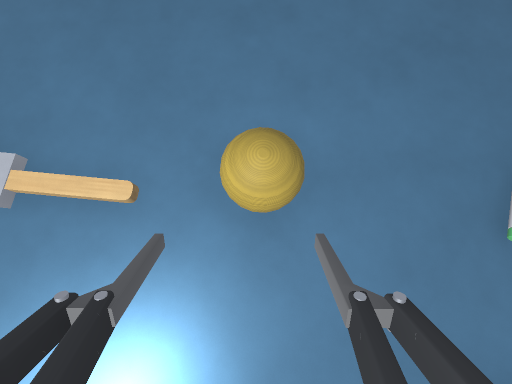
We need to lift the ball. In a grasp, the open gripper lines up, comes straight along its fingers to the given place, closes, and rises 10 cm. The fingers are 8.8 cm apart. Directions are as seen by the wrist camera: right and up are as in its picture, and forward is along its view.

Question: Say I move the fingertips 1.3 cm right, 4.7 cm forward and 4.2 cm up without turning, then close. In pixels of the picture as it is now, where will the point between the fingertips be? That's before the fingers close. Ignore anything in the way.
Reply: (259, 174)

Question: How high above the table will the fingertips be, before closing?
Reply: 4.3 cm

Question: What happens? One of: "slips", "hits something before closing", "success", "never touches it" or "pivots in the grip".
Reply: success

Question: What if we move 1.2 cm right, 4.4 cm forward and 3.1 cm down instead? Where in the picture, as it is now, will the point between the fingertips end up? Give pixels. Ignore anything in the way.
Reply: (259, 270)

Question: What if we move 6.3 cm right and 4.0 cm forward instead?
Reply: (328, 230)

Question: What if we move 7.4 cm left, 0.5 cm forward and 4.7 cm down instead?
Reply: (118, 316)

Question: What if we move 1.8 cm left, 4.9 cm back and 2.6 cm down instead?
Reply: (186, 328)
